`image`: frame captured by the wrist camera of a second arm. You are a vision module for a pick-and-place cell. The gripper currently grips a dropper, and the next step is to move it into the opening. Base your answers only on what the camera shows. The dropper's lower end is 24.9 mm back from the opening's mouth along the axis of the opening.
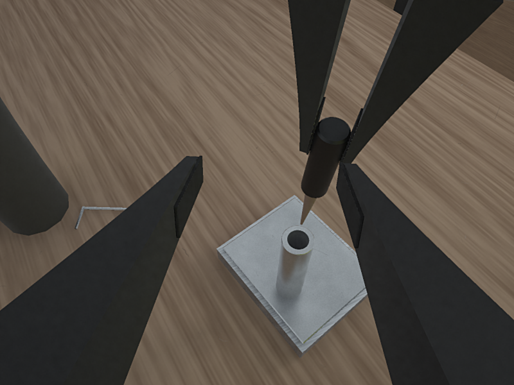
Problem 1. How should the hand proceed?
Swing the dropper's back end 3° to the left and 7° further from the camera, pivoting on its tip. Then slide it straight in.

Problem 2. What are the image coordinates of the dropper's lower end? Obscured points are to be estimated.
(301, 223)

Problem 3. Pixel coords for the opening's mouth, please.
(298, 239)

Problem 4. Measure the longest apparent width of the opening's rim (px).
22 px

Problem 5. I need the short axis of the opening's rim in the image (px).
19 px

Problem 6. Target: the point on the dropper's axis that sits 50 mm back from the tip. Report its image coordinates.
(314, 187)

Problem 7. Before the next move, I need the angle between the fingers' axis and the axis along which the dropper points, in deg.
0°

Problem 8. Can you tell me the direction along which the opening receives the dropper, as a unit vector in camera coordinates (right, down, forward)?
[0.01, 0.59, 0.81]

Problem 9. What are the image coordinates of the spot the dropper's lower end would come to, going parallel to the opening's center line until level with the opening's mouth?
(297, 241)

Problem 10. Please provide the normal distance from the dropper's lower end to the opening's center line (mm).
1.6 mm
